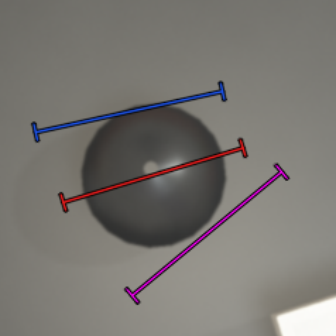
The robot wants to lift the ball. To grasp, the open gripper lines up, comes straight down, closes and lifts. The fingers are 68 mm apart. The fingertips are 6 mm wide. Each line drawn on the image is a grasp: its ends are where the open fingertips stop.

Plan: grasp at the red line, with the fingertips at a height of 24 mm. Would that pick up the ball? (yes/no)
yes
